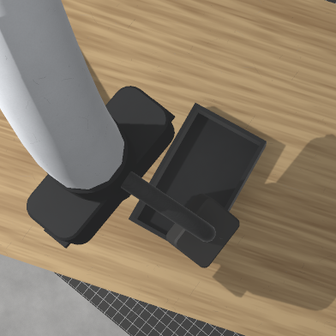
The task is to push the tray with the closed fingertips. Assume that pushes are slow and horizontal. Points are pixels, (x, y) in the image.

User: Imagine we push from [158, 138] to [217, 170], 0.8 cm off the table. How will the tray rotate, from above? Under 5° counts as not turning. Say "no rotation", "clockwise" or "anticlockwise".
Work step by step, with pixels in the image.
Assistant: In the image, it goes mostly right.
The center of mass is at [198, 182].
The push's line passes above the center of mass.
Pushing right, above the center of mass, turns it clockwise.
Answer: clockwise
